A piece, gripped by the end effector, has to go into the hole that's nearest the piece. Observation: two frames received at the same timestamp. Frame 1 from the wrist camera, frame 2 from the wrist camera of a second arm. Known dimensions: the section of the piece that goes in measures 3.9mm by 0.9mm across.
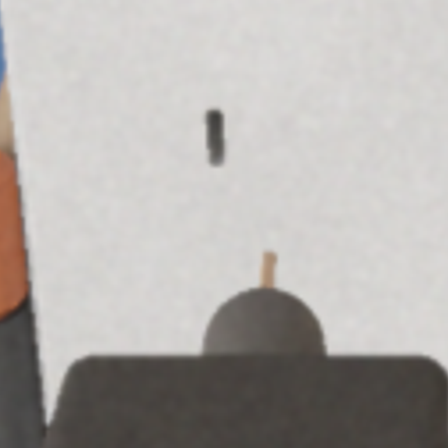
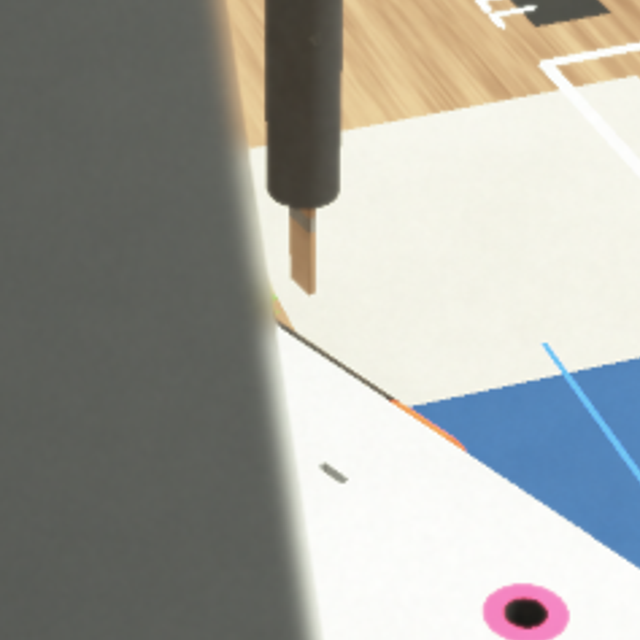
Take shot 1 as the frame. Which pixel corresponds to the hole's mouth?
x=215, y=137
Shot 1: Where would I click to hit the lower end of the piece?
x=266, y=280
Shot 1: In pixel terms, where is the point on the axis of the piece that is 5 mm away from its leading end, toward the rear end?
x=265, y=308
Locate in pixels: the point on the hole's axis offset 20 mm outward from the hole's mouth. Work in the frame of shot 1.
x=207, y=241
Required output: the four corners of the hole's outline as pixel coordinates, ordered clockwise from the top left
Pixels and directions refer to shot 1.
x=204, y=108, x=222, y=108, x=226, y=166, x=208, y=167
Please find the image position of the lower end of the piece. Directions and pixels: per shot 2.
x=302, y=285
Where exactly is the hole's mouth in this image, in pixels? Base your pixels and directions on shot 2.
x=332, y=473
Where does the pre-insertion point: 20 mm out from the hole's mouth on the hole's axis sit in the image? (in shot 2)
x=330, y=328
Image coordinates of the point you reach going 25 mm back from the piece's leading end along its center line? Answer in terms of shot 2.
x=303, y=73
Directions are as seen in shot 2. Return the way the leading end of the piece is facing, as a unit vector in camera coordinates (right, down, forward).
[0.04, 0.79, 0.61]
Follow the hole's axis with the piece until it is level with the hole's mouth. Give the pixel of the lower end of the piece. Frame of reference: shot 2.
x=308, y=489
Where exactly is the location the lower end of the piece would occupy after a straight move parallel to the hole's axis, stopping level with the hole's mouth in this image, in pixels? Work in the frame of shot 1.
x=270, y=131
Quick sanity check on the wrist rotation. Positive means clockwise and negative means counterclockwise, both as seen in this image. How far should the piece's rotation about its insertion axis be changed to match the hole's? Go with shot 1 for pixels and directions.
-8.7°
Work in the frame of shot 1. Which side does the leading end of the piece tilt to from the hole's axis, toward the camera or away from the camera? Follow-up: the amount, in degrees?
away, 2.3°
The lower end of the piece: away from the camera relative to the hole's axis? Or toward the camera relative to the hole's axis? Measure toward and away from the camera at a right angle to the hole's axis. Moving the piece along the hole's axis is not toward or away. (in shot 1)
toward
